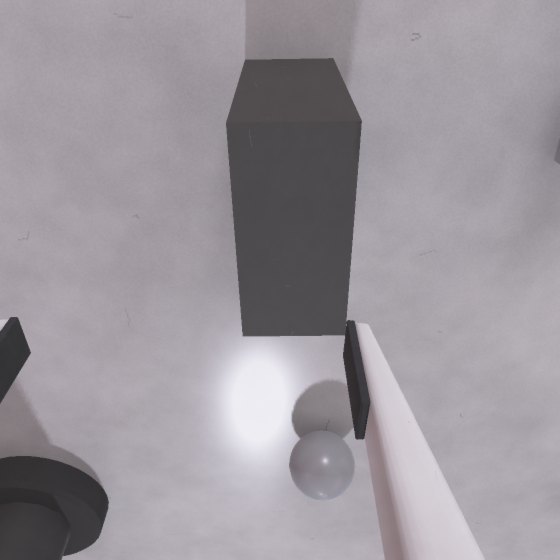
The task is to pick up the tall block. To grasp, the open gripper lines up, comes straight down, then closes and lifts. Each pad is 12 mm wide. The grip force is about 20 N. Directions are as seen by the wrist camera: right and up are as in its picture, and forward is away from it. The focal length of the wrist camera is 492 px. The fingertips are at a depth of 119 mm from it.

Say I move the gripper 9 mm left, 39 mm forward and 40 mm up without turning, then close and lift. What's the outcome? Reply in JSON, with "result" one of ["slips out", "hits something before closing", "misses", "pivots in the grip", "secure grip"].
{"result": "hits something before closing"}

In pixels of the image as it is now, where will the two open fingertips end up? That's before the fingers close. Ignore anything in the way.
(61, 195) and (301, 197)
